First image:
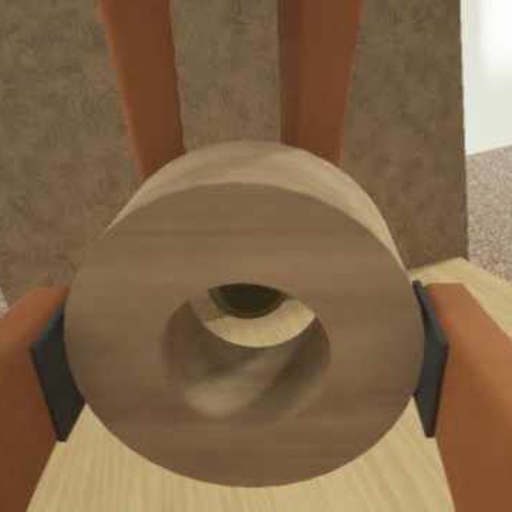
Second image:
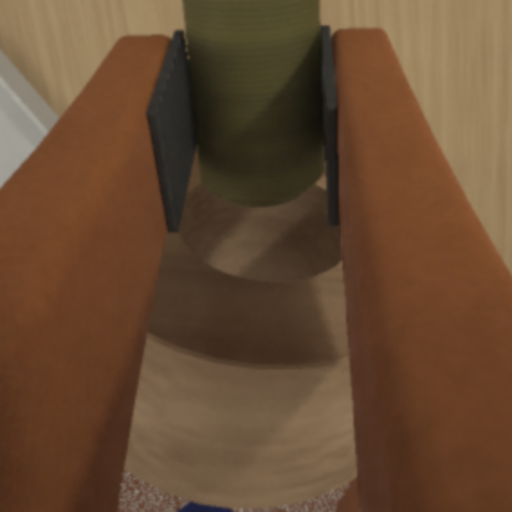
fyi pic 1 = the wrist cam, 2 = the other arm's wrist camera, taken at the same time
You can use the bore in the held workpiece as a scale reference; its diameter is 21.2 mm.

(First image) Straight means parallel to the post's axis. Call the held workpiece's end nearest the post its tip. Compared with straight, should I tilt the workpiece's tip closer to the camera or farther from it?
Farther from the camera.
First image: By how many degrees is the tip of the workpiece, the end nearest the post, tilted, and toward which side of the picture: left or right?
11.1° to the right
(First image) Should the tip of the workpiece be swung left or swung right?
It should be swung left.
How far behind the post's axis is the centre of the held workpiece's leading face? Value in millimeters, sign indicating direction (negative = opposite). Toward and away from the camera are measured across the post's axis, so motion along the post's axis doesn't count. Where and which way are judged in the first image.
-1
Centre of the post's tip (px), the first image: [250, 283]
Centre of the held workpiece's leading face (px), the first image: [255, 288]
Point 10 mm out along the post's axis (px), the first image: [258, 305]
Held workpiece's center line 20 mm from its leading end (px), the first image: [246, 359]
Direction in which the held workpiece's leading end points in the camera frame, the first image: [-0.01, -0.54, 0.84]
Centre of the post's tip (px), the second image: [263, 185]
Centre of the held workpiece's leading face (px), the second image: [267, 220]
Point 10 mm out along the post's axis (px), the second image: [268, 257]
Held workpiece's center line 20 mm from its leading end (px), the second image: [249, 343]
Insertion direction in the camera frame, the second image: [-0.02, -0.93, -0.36]
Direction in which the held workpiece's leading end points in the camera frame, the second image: [0.16, -0.89, -0.44]
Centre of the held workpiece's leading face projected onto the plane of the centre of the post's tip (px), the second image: [265, 187]
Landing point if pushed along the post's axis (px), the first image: [251, 279]
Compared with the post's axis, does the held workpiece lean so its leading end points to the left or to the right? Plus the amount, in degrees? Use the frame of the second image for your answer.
Right, 9.5°
